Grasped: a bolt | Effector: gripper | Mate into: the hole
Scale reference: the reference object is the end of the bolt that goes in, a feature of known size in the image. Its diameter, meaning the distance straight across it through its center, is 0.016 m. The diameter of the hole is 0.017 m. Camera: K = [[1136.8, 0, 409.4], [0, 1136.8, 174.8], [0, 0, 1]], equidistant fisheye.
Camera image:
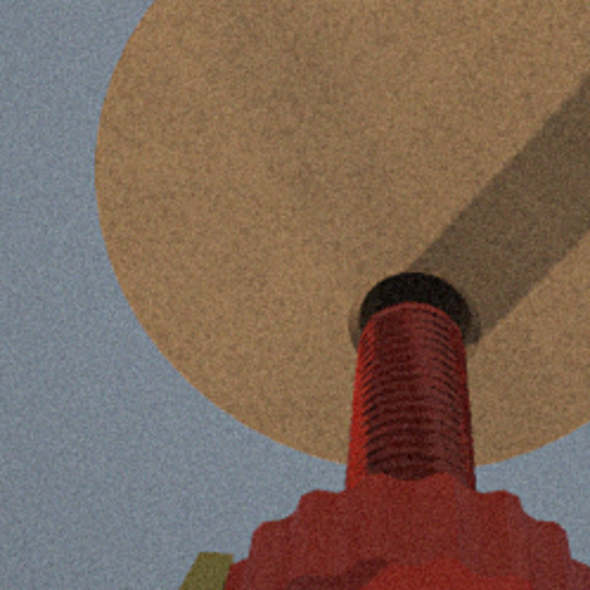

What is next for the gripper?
Tilt the bolt's back end 5 degrees to the left, pivoting on its leading end. Shift the bolt 1.8 mm toward the viewer. Then guide it straight in.
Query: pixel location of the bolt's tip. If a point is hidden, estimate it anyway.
[411, 347]
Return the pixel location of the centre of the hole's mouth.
[414, 327]
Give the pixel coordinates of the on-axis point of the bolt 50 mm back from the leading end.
[410, 567]
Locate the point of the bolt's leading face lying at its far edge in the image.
[403, 389]
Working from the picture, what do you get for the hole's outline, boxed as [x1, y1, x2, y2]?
[357, 275, 471, 376]
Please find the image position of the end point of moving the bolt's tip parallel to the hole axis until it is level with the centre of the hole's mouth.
[413, 338]
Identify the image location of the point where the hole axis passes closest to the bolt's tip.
[412, 337]
